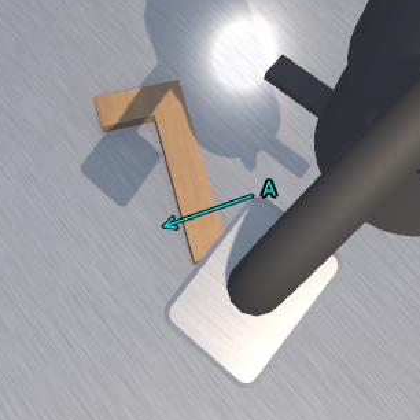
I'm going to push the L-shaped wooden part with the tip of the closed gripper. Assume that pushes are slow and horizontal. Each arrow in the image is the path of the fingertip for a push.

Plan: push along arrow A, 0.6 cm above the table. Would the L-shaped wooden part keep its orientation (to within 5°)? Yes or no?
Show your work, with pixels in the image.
The push goes from (252, 195) to (164, 226).
In the image, it goes mostly left.
The center of mass is at (171, 153).
The push's line passes below the center of mass.
Pushing left, below the center of mass, turns it clockwise.
Answer: No
